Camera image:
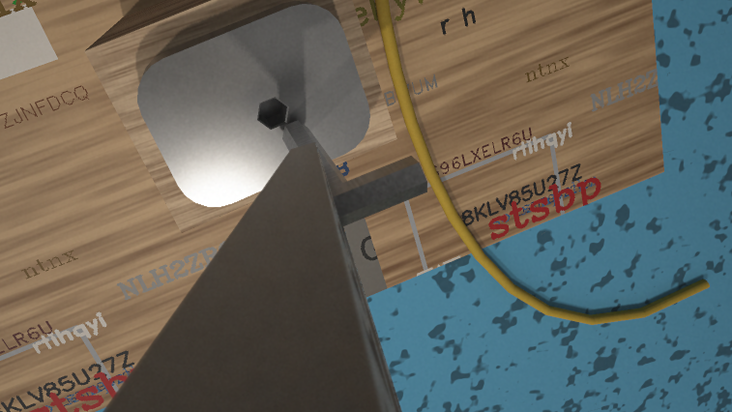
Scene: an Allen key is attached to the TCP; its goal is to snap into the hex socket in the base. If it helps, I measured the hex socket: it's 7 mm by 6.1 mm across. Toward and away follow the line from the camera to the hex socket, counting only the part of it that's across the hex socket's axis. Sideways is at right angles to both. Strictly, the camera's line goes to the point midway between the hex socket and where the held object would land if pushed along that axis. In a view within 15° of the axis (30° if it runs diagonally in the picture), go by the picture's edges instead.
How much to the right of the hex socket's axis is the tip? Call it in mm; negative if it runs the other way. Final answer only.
1.9
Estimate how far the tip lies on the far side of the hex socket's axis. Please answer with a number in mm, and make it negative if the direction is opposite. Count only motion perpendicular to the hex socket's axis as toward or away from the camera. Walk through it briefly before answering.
Tip at (295, 133), hex socket at (273, 113)
Gap along the axis ≈ 2.4 mm
Pushed straight in, it lands at (293, 130)
Its miss has a component of 24.7 px to the far side
Scale that way ≈ 4.16 px/mm
Offset = 24.7 / 4.16 = 5.9 mm
Final answer: 5.9
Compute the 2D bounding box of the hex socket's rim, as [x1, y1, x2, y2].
[259, 99, 287, 127]
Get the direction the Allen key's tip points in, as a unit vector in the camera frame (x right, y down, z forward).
[-0.22, -0.31, 0.93]
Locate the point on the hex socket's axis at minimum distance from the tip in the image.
(274, 116)
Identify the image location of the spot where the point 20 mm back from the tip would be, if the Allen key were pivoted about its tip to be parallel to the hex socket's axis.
(314, 163)
